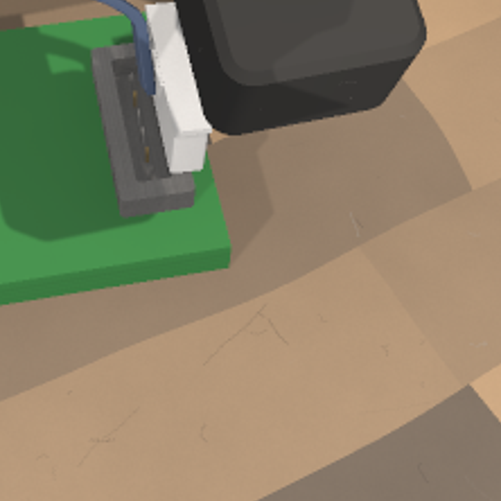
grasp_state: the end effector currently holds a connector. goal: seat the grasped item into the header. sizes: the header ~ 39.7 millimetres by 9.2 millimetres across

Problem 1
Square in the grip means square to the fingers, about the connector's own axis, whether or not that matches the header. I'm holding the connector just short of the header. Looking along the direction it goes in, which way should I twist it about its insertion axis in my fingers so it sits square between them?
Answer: Counterclockwise
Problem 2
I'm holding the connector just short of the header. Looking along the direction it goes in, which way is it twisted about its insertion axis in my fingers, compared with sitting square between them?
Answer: Clockwise
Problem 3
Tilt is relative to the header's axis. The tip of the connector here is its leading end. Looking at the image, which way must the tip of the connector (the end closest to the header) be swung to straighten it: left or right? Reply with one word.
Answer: right
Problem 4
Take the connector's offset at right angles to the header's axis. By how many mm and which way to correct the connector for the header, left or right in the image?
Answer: 8.1 mm left
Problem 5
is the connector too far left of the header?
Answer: no
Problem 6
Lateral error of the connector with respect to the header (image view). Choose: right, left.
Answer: Right
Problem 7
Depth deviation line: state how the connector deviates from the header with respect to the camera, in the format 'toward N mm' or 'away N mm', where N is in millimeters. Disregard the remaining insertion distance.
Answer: away 1.6 mm
